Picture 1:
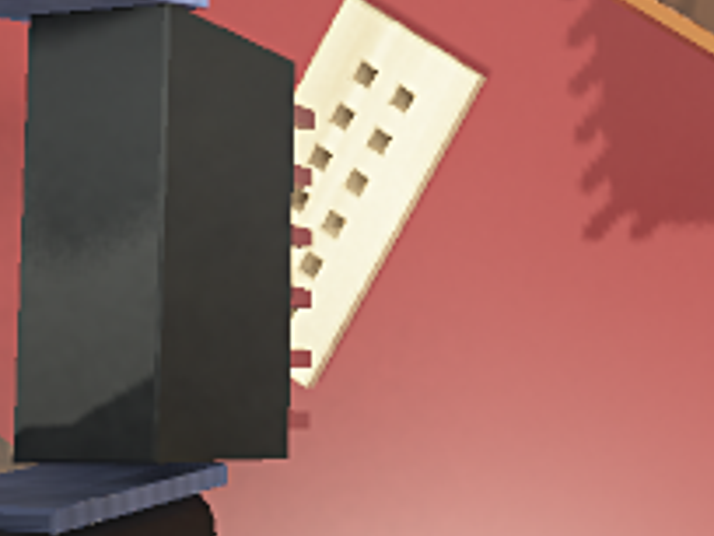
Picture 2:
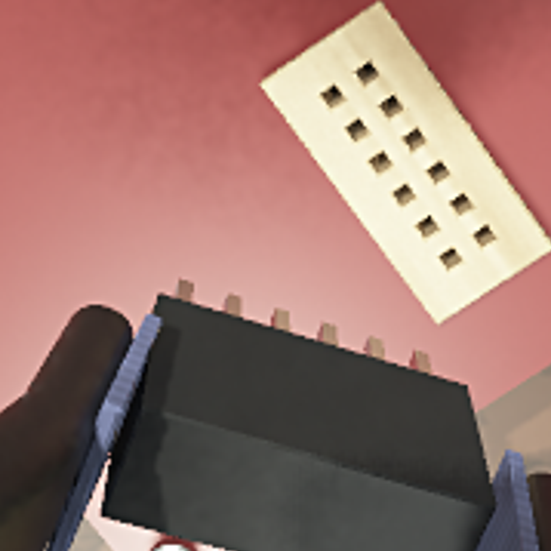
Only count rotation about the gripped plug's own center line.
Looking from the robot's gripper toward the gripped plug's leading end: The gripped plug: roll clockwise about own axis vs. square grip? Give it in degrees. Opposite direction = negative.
-0.3
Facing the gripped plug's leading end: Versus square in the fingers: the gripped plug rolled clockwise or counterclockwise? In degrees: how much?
clockwise, 0.3°
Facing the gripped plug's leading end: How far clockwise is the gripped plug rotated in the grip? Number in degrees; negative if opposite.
0.3
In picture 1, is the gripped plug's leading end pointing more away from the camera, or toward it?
away
